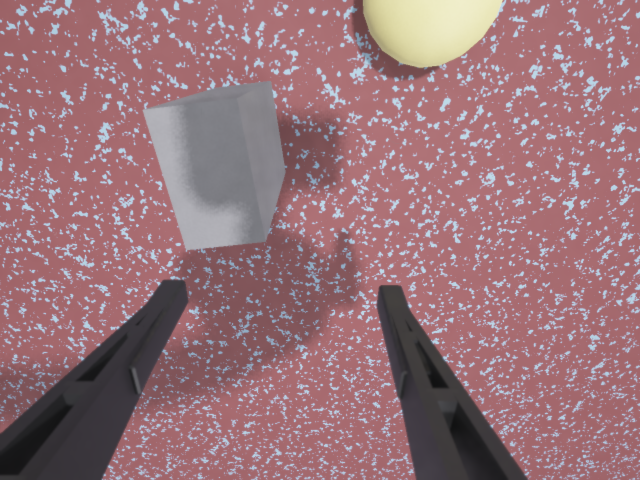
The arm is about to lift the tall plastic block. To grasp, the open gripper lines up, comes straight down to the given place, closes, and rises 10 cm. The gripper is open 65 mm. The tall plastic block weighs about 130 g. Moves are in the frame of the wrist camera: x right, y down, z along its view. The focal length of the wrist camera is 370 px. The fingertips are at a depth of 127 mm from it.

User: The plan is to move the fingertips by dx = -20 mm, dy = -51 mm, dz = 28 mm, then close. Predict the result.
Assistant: It's held firmly, and lifts cleanly.

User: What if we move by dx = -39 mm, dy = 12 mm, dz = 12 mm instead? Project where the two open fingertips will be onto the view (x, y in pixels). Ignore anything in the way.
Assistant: (94, 319) and (268, 323)

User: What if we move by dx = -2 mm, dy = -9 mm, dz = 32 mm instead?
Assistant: (210, 260) and (362, 264)

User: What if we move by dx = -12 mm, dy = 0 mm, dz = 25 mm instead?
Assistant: (178, 283) and (337, 287)

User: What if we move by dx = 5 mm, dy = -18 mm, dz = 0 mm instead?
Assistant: (200, 239) and (390, 244)

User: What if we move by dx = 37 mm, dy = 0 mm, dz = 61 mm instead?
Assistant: (304, 274) and (432, 278)

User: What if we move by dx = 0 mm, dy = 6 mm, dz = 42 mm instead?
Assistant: (220, 292) and (363, 296)

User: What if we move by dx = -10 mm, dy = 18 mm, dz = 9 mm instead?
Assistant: (169, 337) and (346, 341)
